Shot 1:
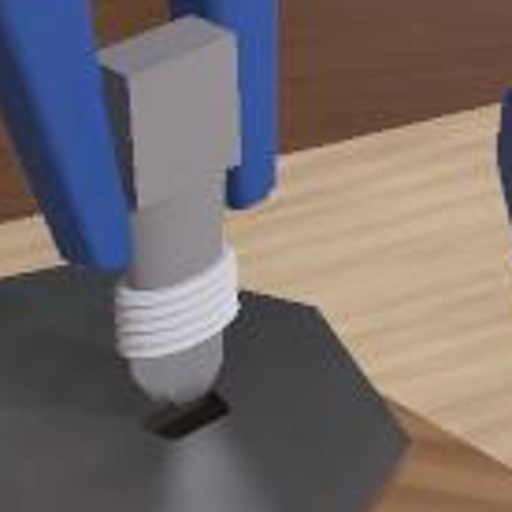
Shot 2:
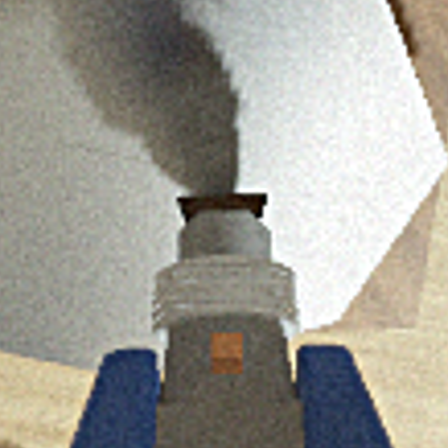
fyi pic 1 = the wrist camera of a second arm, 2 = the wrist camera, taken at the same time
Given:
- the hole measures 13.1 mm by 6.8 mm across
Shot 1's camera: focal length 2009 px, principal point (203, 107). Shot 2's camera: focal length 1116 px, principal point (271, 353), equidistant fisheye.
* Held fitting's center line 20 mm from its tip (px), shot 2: (226, 329)
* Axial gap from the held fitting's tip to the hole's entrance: 3 mm
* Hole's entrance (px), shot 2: (222, 211)
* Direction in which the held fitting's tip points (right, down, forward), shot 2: [-0.04, -0.79, 0.61]
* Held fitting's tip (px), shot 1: (182, 394)
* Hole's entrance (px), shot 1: (188, 416)

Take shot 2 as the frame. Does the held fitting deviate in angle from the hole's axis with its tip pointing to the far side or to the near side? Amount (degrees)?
1 degree to the near side
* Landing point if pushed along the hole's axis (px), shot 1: (183, 412)
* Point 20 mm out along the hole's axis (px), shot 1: (181, 292)
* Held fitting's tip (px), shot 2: (223, 220)
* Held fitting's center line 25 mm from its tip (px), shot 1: (173, 239)

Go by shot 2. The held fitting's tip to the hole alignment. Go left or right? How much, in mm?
0 mm

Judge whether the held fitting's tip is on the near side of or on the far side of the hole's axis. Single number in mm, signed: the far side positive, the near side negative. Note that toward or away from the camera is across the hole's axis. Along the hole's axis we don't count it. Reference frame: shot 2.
-1

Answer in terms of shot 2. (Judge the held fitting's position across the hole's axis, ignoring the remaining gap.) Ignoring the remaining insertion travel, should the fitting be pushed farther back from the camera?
Yes.
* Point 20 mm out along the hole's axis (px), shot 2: (227, 316)
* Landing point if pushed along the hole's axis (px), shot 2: (223, 206)
